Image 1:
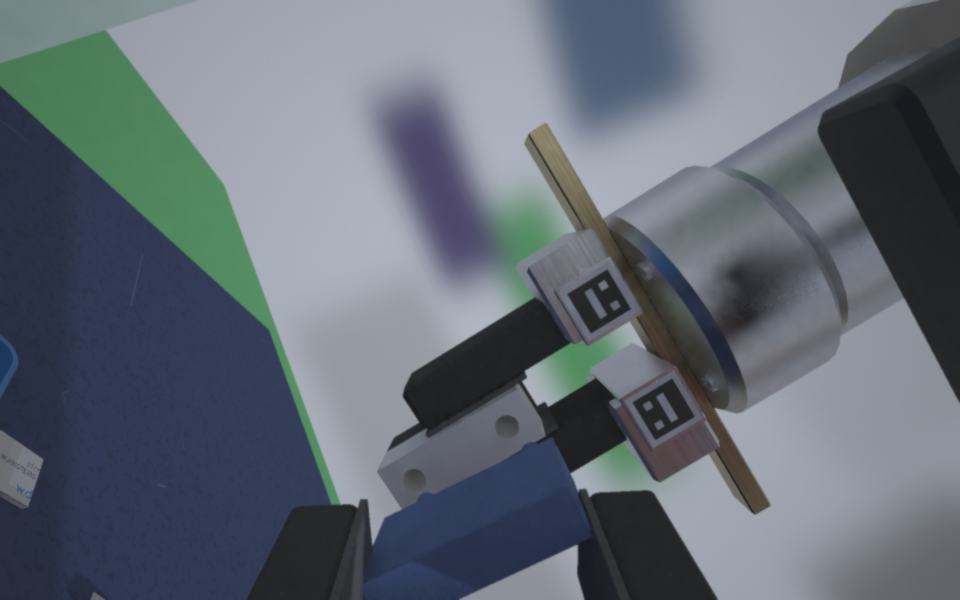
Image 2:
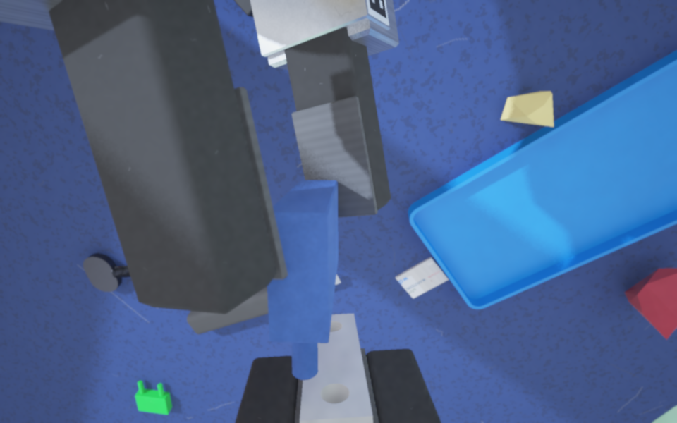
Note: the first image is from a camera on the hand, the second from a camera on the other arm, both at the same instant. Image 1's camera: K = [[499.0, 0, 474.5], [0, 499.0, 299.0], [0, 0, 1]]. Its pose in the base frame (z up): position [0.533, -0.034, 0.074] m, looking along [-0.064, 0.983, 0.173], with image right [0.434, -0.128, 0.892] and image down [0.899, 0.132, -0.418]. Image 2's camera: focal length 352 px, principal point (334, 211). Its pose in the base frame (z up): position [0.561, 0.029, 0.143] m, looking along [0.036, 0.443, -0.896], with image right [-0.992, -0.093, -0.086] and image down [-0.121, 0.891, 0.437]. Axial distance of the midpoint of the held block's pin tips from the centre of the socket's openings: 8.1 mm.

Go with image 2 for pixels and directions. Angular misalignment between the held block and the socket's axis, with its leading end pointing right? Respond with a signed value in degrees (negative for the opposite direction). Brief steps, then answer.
Leading end at (312, 334)
30 mm back along its center line: (310, 217)
If it were straight, that would be at (305, 217)
The difference has a component of 5.0 px right
At about 4.29 px/mm, that's 5.0 / 4.29 = 1.2 mm
Its tail end leans asin(1.2 / 30) = 2° that way, so its leading end points left
Final answer: -2
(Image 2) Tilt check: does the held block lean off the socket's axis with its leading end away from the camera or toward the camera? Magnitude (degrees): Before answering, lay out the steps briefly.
Leading end at (312, 334)
30 mm back along its center line: (310, 217)
If it were straight, that would be at (305, 217)
The difference has a component of 0.8 px toward the camera
At about 0.86 px/mm, that's 0.8 / 0.86 = 0.9 mm
Its tail end leans asin(0.9 / 30) = 2° that way, so its leading end points away from the camera
Final answer: away, 2°
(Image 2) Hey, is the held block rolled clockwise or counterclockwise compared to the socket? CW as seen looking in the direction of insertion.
clockwise
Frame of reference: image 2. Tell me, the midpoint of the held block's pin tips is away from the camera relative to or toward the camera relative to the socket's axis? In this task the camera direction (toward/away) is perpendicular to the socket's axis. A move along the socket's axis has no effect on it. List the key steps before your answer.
Image 2: leading end at (312, 334), socket at (333, 354)
Image 1: leading end at (479, 476), socket at (460, 454)
Let g be the gap along the axis, d the offset away from image 2's camera, and s the offset to the right in image 2
s ≈ -4.9 mm
In image 2 it looks 5.0 mm out along the axis: 0.84 g + 0.54 d + 0.02 s = 5.0
In image 1 it looks 5.7 mm across the axis (right is positive): -0.74 d - 0.67 s = 5.7
Solving: g = 8.2 mm, d = -3.3 mm
Final answer: toward
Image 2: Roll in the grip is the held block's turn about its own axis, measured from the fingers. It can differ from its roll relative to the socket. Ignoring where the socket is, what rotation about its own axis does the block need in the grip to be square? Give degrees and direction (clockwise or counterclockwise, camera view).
25° clockwise
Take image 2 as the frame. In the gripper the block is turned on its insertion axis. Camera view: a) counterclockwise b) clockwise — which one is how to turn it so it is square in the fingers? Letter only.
b
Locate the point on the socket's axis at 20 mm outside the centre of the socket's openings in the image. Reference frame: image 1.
(454, 491)
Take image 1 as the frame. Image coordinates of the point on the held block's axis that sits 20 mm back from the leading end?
(477, 516)
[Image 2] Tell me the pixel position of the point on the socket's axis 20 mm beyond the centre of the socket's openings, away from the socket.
(329, 283)
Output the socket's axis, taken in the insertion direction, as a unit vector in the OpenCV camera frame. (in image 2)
[0.04, 0.98, 0.19]
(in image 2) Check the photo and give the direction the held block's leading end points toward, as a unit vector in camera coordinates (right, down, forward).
[0.00, 0.98, 0.22]
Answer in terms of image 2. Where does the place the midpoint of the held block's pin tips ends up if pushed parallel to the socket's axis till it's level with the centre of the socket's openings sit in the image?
(314, 363)
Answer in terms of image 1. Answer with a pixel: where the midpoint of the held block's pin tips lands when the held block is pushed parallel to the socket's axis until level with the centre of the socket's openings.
(480, 462)
